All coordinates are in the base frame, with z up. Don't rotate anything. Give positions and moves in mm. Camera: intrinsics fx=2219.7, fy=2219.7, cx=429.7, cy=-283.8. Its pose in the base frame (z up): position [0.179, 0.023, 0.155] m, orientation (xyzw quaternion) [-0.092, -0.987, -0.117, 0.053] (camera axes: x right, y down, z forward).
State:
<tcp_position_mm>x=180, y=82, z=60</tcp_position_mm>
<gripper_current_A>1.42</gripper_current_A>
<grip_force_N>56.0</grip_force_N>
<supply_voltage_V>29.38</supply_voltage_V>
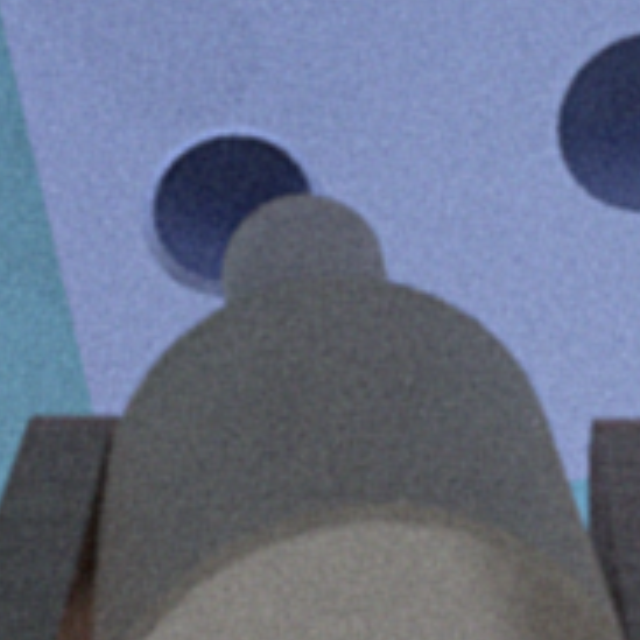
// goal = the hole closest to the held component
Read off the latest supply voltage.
29.38 V
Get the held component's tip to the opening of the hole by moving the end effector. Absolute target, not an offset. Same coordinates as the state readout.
x=184, y=83, z=49
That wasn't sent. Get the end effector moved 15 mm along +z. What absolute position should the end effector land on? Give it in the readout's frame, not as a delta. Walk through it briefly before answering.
Now at x=180, y=82, z=60
Move by x=0, y=0, z=15
x: 180 + 0 = 180
y: 82 + 0 = 82
z: 60 + 15 = 75
Answer: x=180, y=82, z=75
